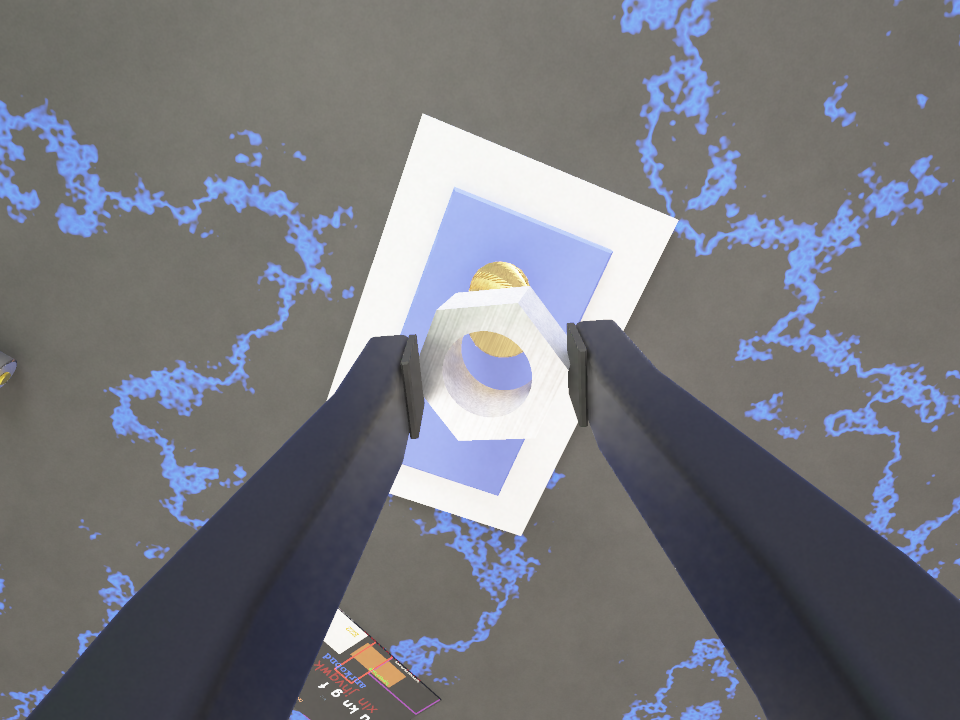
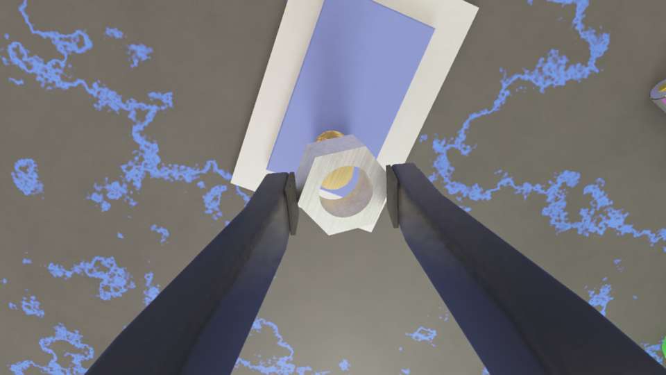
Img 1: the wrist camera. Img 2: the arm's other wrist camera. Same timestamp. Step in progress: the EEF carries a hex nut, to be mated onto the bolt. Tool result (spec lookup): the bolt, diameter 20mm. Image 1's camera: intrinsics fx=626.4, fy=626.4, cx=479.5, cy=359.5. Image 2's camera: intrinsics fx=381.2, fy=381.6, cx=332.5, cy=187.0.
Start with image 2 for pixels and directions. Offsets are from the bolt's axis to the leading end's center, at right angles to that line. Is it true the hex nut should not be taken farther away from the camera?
No

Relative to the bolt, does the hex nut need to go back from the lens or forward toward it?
Back from the lens, 2 mm.

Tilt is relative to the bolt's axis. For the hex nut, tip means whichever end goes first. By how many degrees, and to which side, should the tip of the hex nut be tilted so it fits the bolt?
13.5° to the right

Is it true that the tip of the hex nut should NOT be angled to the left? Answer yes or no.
yes

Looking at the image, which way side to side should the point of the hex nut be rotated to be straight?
Right

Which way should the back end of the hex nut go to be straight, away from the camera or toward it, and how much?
Toward the camera, 2.1 degrees.

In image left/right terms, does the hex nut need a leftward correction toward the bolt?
Yes

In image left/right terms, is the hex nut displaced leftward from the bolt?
No

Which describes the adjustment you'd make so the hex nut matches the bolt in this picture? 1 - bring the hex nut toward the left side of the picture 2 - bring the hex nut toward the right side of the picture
1
